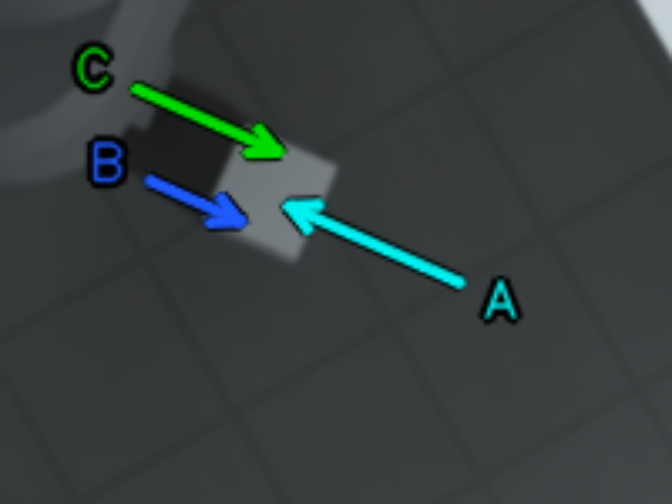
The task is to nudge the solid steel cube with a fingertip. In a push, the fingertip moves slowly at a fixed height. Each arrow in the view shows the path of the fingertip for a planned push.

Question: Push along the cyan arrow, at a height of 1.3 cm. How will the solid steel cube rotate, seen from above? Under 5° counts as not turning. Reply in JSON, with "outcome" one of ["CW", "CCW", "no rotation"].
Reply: {"outcome": "no rotation"}
